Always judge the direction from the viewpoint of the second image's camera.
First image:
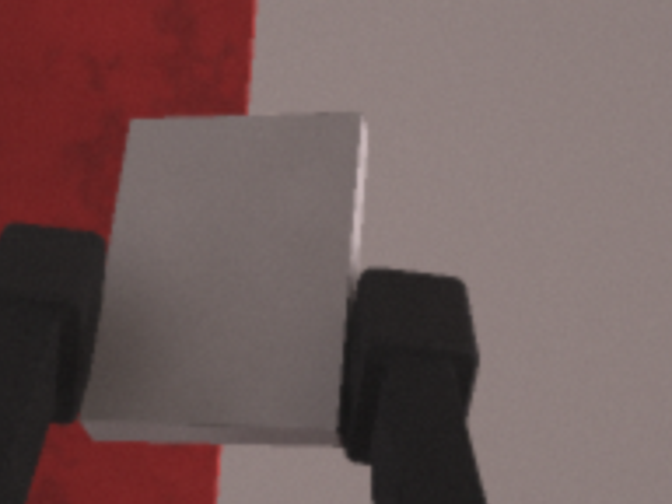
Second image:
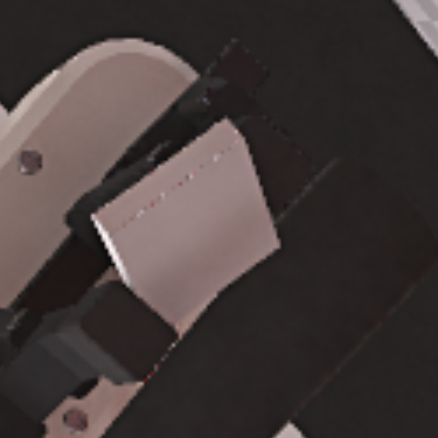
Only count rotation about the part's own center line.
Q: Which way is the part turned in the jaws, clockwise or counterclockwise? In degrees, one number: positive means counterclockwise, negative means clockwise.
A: -15
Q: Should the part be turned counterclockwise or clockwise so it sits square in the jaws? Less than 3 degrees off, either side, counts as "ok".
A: counterclockwise
